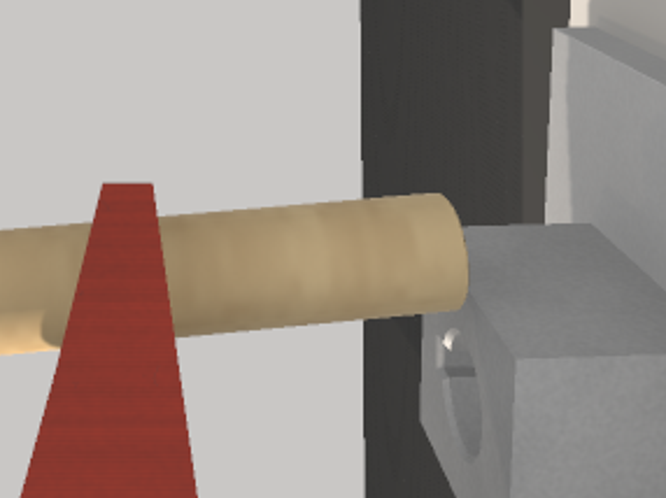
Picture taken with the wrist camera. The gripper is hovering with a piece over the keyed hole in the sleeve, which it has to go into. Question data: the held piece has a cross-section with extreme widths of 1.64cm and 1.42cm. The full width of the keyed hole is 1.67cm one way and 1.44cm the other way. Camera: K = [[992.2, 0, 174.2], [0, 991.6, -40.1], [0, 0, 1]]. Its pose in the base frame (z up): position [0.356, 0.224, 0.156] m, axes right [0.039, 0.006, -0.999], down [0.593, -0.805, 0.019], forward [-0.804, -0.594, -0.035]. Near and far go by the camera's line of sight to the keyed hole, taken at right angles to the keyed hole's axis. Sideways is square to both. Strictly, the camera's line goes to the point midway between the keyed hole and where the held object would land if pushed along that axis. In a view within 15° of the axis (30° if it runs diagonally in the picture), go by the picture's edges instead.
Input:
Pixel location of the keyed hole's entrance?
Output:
x=460, y=394
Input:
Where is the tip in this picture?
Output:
x=447, y=250
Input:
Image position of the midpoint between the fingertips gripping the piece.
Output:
x=132, y=225
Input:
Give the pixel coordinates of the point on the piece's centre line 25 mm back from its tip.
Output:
x=250, y=268
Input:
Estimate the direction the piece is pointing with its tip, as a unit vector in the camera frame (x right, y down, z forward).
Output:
[0.99, -0.06, 0.11]
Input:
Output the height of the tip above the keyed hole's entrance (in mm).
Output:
2.1
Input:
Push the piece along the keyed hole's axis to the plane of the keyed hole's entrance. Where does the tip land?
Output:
x=464, y=250
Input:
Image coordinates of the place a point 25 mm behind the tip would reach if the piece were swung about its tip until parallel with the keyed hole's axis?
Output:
x=247, y=256
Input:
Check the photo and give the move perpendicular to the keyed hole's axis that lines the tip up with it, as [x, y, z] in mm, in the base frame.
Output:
[9.4, -16.8, 0.0]
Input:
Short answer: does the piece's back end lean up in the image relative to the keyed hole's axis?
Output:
No
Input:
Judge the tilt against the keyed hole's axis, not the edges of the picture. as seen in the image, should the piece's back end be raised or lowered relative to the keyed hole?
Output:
it should be raised.
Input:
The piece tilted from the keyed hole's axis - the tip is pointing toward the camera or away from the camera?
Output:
Away
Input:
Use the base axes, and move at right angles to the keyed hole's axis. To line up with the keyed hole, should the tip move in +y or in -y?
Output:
-y
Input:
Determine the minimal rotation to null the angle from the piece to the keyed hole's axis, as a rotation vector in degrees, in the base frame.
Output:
[1, -5, 0]
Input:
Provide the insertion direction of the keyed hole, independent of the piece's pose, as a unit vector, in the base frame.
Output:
[0.00, 0.00, -1.00]
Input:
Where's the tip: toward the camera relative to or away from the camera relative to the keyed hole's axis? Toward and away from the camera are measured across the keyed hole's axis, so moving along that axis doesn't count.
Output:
Toward
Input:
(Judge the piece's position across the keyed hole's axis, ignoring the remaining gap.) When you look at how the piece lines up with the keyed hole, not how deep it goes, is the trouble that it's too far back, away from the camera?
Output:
No
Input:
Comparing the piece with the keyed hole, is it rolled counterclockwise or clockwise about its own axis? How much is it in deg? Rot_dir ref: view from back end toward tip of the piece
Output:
42° counterclockwise
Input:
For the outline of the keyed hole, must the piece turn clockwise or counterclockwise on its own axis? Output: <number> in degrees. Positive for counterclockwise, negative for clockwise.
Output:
-42
